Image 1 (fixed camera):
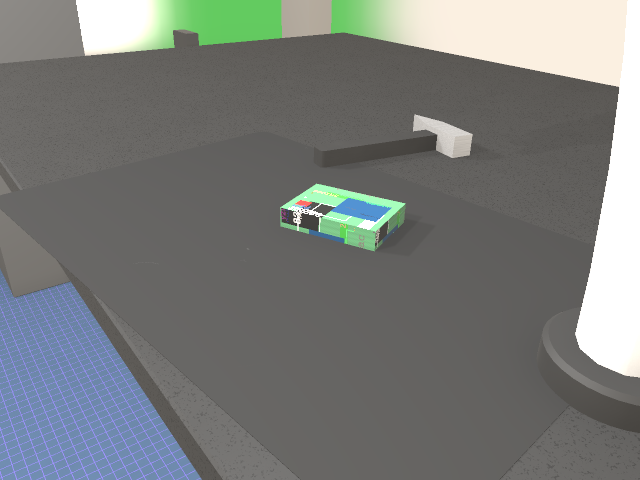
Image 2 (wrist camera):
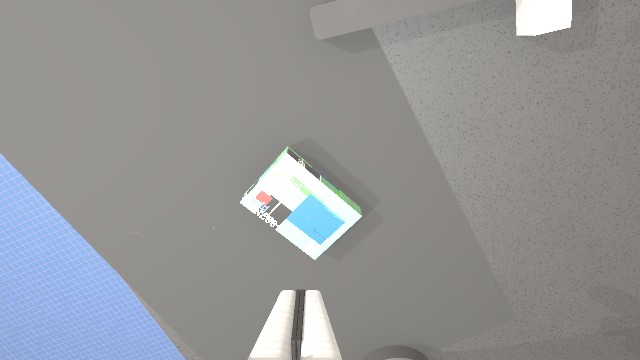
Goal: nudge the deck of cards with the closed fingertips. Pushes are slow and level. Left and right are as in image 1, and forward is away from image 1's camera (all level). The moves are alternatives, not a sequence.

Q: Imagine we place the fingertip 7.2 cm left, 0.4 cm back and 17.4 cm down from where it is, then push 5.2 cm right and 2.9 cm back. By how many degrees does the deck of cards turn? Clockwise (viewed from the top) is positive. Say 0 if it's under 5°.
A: 0

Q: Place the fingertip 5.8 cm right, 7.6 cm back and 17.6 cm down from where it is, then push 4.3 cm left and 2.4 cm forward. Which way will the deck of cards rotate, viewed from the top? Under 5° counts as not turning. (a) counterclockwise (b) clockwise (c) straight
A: c

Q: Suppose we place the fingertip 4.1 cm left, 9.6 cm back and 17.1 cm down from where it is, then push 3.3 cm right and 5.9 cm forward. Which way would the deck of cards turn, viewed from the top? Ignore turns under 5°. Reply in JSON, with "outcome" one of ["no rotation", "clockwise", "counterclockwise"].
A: {"outcome": "clockwise"}

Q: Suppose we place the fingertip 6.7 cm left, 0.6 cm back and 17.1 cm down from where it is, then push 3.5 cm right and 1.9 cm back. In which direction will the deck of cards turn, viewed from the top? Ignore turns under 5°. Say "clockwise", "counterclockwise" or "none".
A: none

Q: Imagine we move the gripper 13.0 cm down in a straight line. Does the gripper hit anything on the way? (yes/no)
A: no

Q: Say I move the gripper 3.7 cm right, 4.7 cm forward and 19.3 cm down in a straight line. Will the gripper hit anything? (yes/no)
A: yes
